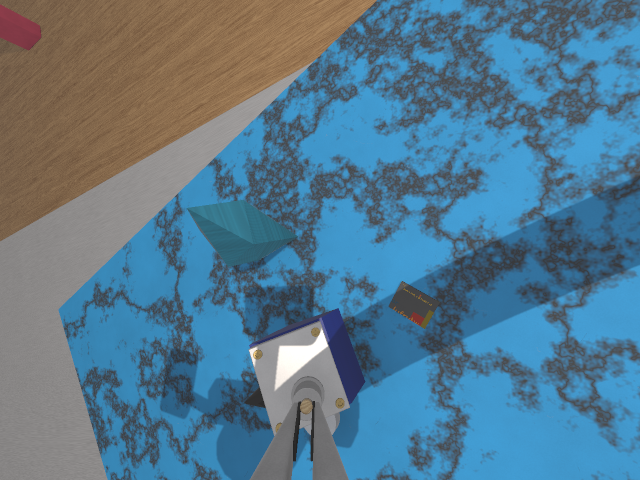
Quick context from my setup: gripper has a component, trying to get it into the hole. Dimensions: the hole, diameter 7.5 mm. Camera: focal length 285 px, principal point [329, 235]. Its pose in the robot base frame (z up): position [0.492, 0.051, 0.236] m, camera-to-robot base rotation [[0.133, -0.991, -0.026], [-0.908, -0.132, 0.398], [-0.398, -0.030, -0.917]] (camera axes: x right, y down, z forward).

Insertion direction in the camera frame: [-0.03, 0.20, 0.98]
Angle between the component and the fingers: 27°
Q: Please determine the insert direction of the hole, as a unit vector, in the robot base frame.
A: [-0.23, 0.39, -0.89]
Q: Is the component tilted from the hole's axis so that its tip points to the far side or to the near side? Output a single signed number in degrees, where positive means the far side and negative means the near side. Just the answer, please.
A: 16
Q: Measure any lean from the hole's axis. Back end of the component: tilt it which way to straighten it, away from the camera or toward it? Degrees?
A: Away from the camera, 16°
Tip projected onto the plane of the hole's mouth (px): [306, 403]
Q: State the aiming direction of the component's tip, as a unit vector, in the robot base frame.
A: [-0.50, 0.34, -0.80]
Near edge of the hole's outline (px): [307, 397]
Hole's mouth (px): [306, 404]
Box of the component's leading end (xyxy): [301, 398, 311, 410]
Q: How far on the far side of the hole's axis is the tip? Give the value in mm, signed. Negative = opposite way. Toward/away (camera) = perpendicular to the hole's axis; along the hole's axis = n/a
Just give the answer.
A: -0.4
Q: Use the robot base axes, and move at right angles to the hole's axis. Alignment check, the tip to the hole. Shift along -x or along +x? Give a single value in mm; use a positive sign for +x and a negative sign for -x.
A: -0.4
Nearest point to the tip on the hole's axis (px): [306, 404]
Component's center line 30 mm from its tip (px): [306, 406]
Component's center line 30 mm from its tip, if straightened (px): [304, 425]
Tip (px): [306, 404]
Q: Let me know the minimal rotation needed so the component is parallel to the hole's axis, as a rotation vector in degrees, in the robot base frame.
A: [0, -15, -7]
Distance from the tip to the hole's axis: 0.4 mm
